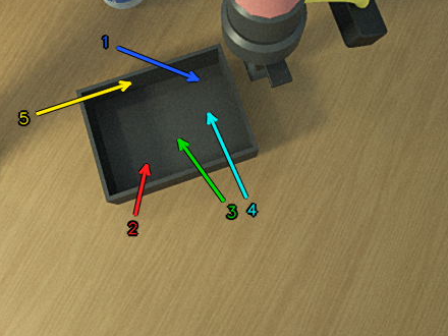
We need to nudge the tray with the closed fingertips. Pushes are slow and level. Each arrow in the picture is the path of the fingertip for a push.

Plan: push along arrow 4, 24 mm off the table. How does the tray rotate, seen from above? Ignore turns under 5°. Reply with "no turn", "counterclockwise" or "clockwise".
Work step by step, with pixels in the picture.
The push goes from [246, 196] to [208, 114].
In the picture, it goes mostly up.
The center of mass is at [169, 126].
The push's line passes right of the center of mass.
Pushing up, right of the center of mass, turns it counterclockwise.
Answer: counterclockwise
